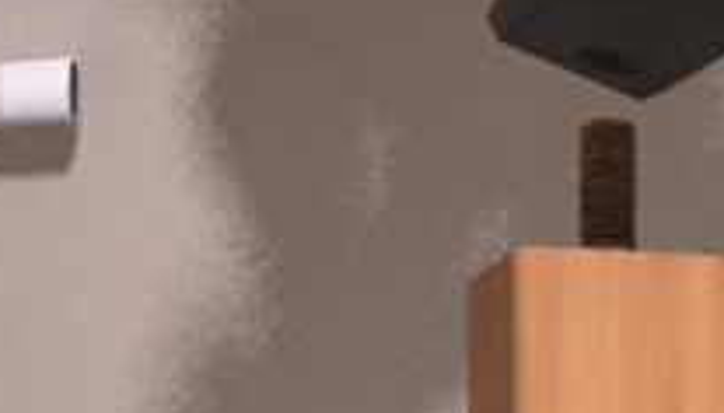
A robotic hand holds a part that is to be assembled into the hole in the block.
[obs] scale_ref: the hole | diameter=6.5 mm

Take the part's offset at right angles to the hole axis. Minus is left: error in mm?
2 mm

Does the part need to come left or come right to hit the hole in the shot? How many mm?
Left, 2 mm

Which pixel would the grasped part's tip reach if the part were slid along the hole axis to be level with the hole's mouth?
(624, 82)

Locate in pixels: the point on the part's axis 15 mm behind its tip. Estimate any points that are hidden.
(607, 272)

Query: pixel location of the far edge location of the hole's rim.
(607, 73)

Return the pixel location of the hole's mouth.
(610, 63)

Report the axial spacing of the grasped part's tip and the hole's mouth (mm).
5

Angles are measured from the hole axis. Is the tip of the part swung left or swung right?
It's swung left.

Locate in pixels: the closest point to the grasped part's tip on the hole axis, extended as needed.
(593, 108)

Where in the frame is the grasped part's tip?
(607, 125)

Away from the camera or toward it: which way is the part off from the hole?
away

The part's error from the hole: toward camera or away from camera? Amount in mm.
Away from camera, 4 mm.

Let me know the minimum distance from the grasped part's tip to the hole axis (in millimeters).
4
